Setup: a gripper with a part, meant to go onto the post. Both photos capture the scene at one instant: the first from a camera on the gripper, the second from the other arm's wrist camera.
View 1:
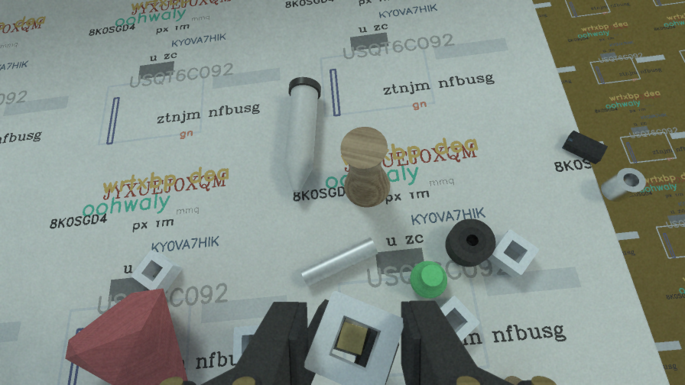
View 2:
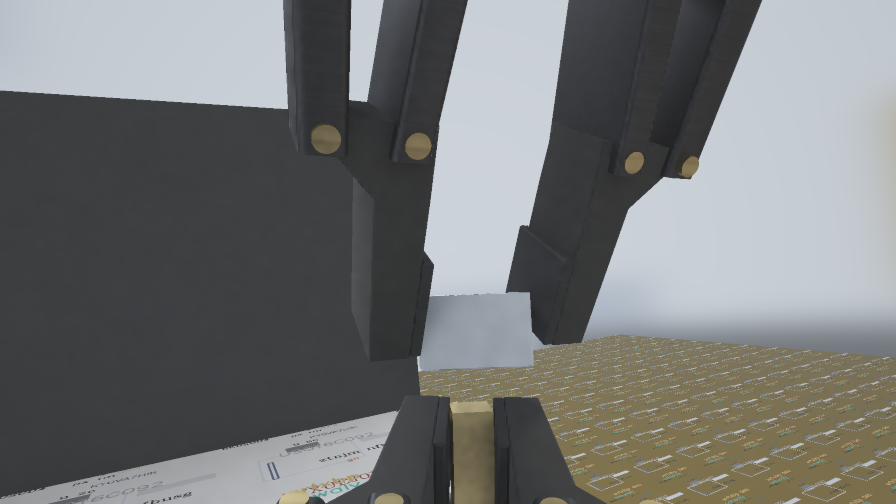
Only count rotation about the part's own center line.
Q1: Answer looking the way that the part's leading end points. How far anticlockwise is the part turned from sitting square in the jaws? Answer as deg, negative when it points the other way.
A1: -22

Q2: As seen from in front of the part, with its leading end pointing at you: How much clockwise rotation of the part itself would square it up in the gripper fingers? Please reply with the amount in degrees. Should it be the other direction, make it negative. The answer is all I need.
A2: 22

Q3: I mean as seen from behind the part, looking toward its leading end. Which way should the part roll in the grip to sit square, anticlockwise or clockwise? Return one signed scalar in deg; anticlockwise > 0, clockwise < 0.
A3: 22
